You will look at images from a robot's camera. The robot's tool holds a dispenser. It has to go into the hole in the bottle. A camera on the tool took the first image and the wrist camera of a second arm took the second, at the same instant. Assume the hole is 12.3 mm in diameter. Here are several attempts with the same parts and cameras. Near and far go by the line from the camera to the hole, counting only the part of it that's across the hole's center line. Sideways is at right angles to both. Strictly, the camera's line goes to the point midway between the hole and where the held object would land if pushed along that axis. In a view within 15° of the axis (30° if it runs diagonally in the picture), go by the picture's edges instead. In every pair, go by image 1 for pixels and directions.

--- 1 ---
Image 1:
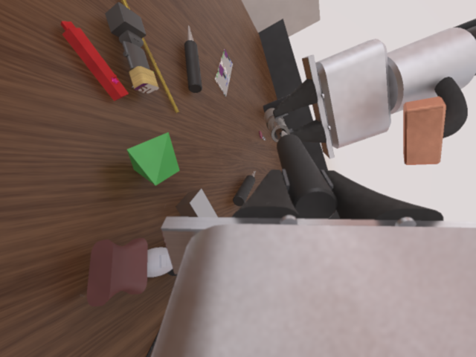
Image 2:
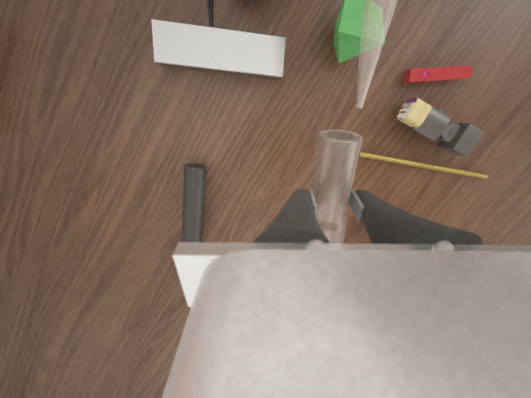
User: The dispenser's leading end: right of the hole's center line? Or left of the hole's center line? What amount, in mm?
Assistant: right, 3.1 mm
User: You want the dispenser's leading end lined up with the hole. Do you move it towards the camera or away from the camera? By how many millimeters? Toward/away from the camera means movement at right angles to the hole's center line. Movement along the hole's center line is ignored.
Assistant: away, 4.6 mm
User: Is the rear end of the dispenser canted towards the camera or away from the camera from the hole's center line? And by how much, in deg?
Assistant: towards, 0.9 degrees
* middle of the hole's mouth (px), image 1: [280, 134]
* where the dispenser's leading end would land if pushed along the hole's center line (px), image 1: [281, 128]

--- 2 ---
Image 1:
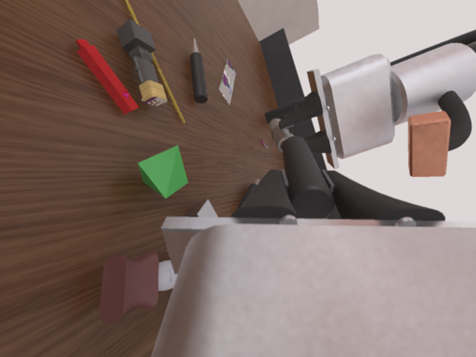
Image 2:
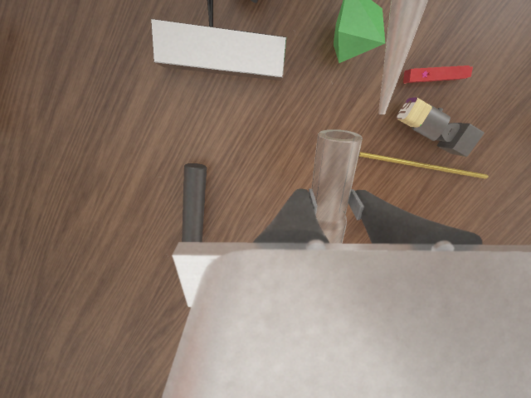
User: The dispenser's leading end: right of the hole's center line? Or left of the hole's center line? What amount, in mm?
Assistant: right, 8.8 mm
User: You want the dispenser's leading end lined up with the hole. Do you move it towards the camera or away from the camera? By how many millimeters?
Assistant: away, 11.0 mm
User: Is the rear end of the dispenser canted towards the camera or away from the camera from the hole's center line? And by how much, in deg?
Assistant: towards, 3.6 degrees
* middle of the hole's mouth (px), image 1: [286, 145]
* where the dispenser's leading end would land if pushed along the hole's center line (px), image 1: [288, 131]

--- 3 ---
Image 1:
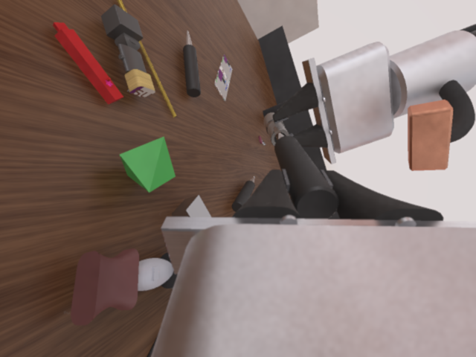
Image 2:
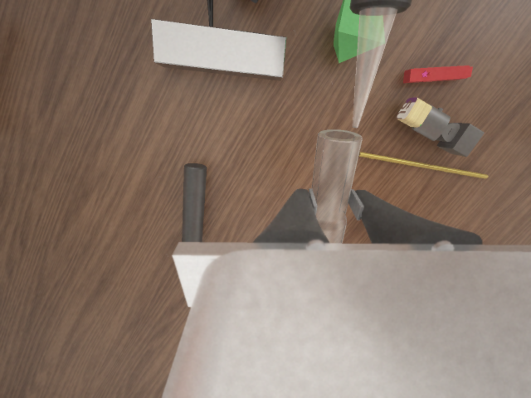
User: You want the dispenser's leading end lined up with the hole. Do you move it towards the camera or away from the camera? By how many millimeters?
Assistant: away, 5.5 mm
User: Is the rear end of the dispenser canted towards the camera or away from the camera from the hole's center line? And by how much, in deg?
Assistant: 0.0 degrees
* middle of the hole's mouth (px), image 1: [280, 138]
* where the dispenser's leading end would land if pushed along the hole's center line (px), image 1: [279, 133]

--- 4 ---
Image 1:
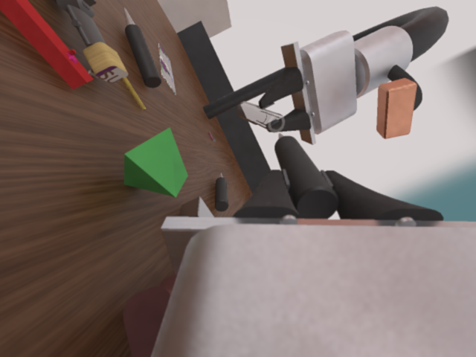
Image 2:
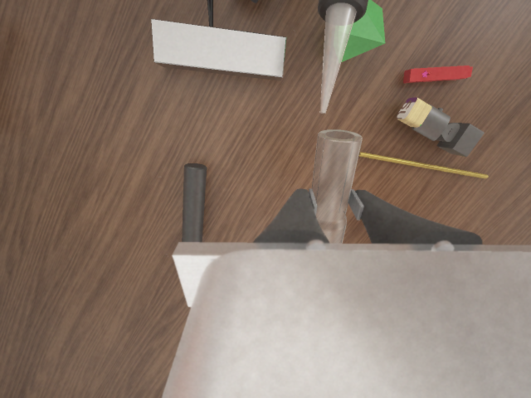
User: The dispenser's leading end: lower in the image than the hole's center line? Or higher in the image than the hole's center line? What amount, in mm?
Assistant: lower, 7.8 mm
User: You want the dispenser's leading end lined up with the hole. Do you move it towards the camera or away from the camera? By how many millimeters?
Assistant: towards, 3.2 mm
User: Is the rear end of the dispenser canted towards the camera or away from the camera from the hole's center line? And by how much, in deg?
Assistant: towards, 19.9 degrees
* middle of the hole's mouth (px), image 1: [276, 123]
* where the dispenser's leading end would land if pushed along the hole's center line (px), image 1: [275, 132]

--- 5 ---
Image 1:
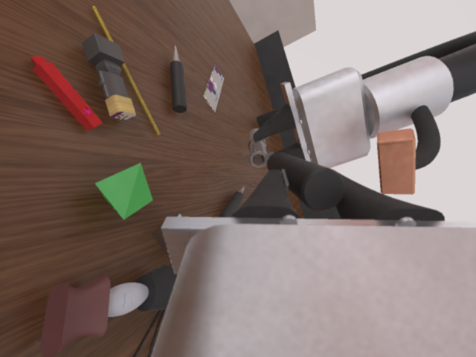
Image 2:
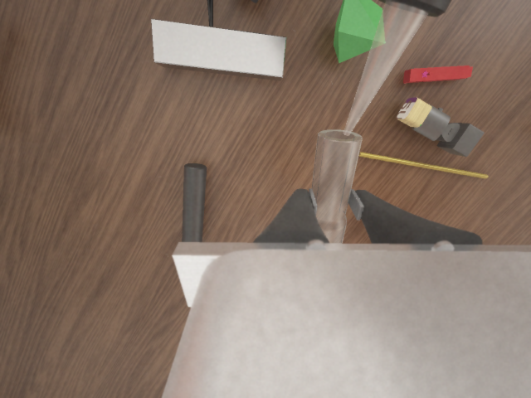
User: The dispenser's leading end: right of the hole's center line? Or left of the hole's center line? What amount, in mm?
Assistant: right, 10.3 mm
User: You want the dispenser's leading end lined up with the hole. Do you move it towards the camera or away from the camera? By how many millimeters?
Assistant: away, 1.0 mm
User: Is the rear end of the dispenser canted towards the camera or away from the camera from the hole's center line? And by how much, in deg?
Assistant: towards, 13.8 degrees
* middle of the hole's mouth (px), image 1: [258, 159]
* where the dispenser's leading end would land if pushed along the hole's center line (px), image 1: [268, 157]

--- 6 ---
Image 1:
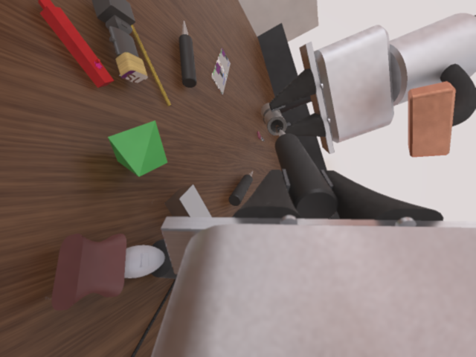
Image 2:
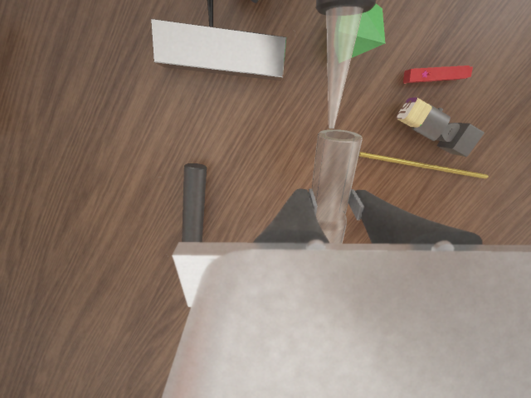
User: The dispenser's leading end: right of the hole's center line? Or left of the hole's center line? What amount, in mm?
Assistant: right, 0.7 mm
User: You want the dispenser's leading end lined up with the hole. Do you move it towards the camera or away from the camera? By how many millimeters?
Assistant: towards, 4.7 mm
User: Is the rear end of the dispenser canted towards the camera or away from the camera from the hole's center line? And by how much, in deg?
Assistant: away, 1.5 degrees
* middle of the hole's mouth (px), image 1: [276, 126]
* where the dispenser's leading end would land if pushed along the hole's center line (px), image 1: [279, 130]
